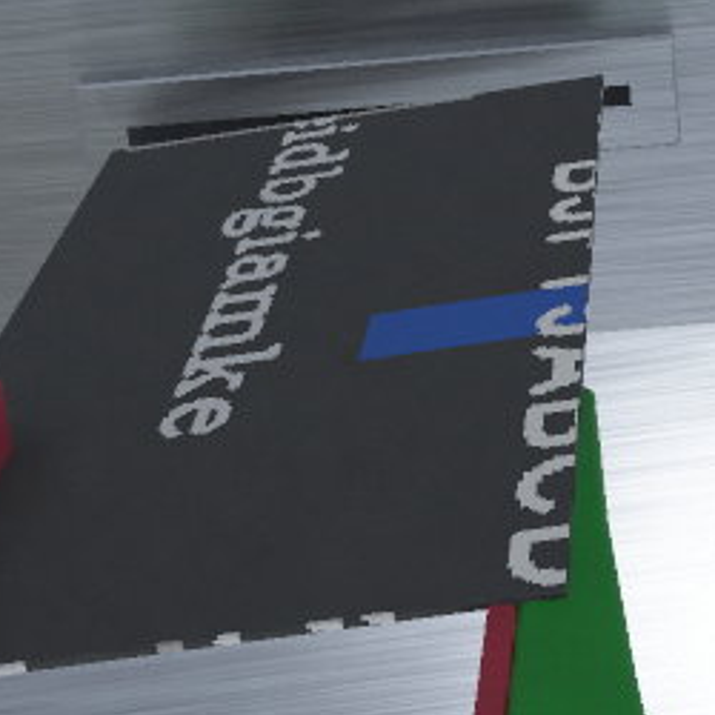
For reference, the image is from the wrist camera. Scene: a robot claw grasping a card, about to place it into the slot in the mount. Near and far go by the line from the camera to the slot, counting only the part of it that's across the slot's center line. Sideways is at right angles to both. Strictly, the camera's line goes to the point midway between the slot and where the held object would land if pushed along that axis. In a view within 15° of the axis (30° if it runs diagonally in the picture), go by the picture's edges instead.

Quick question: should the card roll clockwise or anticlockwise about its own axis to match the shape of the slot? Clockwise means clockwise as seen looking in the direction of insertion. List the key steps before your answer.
Across its tip, its midline runs from x=126, y=151 to x=590, y=79
Matched to the slot, that would run from x=121, y=131 to x=593, y=99
So it's rolled about 5° anticlockwise
So: Clockwise
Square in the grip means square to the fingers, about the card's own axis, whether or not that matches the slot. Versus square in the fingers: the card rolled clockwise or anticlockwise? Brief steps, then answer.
Across its tip, its midline runs from x=126, y=151 to x=590, y=79
Square in the fingers, that would run from x=118, y=115 to x=594, y=115
So it's rolled about 10° anticlockwise
So: Anticlockwise
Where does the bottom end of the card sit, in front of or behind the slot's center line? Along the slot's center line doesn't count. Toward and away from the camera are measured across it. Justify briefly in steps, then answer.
Tip at x=356, y=115, slot at x=379, y=116
Gap along the axis ≈ 4.5 mm
Pushed straight in, it lands at x=361, y=103
Its miss has a component of 6.8 px toward the viewer
Scale that way ≈ 8.61 px/mm
Offset = 6.8 / 8.61 = 0.8 mm
So: In front
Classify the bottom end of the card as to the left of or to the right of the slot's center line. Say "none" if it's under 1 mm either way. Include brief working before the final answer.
Tip at x=356, y=115, slot at x=379, y=116
Gap along the axis ≈ 4.5 mm
Pushed straight in, it lands at x=361, y=103
Its miss has a component of 21.7 px to the left
Scale that way ≈ 9.2 px/mm
Offset = 21.7 / 9.2 = 2.4 mm
So: Left
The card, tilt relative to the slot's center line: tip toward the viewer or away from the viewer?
Toward
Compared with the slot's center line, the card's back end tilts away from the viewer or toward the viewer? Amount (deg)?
7° away
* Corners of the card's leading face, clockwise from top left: x=125, y=147, x=590, y=75, x=591, y=83, x=128, y=155
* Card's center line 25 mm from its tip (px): x=318, y=223
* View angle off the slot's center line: 19°
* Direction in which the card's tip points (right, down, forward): [0.00, -0.43, 0.90]
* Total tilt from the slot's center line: 7°
